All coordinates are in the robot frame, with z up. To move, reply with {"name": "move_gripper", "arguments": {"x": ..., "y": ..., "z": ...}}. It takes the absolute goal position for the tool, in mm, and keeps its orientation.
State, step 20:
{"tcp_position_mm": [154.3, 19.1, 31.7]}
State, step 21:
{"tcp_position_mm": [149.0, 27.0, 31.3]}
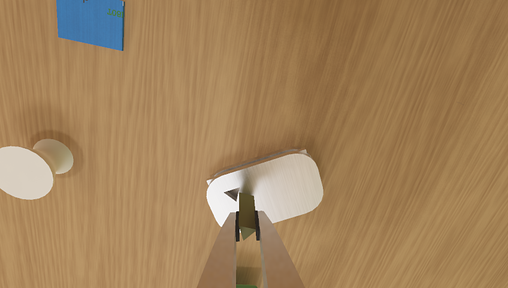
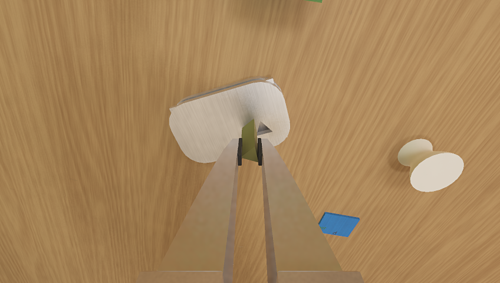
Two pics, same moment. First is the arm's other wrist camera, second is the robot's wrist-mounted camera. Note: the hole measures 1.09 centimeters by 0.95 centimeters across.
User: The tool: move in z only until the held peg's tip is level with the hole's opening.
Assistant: {"name": "move_gripper", "arguments": {"x": 149.0, "y": 27.0, "z": 30.5}}

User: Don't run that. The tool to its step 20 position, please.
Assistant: {"name": "move_gripper", "arguments": {"x": 154.3, "y": 19.1, "z": 31.7}}

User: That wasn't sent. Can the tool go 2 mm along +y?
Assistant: {"name": "move_gripper", "arguments": {"x": 149.0, "y": 29.0, "z": 31.3}}
